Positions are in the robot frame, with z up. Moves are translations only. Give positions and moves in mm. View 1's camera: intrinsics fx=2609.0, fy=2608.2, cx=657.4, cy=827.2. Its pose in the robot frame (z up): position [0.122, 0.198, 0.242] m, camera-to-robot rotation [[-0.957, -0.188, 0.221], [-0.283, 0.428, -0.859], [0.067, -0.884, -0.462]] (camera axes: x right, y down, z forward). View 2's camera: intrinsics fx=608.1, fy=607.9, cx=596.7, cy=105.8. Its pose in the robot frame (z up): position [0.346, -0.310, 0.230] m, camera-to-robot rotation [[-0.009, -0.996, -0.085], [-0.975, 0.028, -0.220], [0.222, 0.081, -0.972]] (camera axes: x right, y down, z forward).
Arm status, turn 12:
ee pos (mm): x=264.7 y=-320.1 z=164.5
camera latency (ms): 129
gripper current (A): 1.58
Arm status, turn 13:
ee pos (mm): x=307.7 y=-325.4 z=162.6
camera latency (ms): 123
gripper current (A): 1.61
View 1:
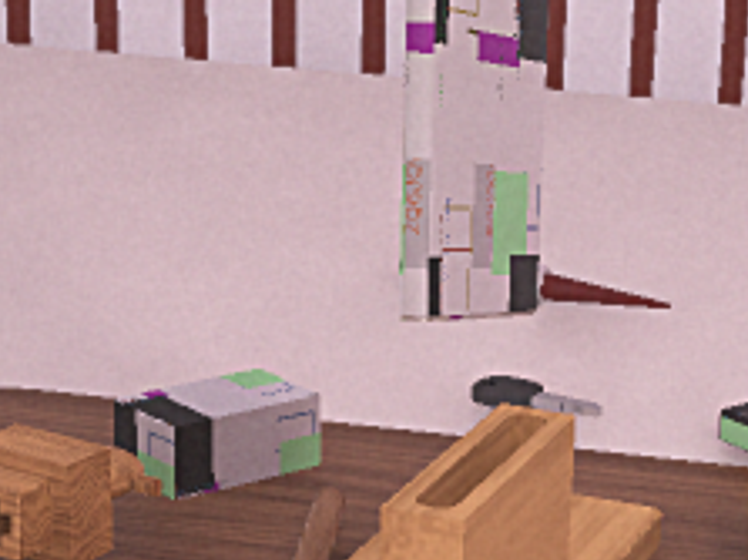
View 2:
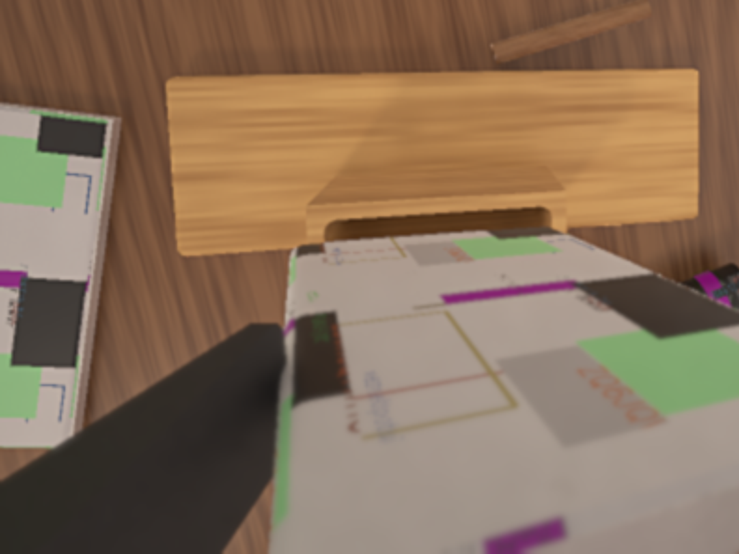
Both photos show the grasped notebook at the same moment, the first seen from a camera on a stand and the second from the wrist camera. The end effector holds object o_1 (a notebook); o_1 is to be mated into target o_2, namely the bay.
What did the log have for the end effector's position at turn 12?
x=264.7 y=-320.1 z=164.5
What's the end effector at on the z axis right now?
162.6
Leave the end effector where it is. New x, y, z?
x=307.7 y=-325.4 z=162.6
